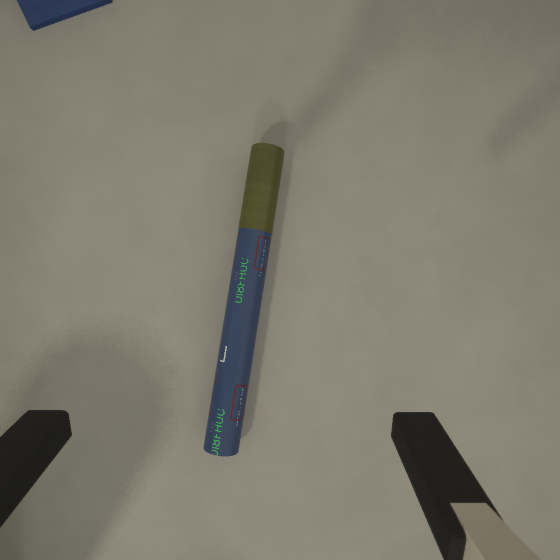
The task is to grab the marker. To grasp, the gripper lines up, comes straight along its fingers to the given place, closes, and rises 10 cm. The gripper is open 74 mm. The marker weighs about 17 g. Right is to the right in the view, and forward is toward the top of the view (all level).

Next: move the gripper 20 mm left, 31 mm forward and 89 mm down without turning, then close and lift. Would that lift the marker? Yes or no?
Yes

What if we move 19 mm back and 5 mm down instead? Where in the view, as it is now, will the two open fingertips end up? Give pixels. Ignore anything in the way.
(80, 495) and (386, 496)

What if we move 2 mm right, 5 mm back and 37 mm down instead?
(136, 405) and (363, 407)
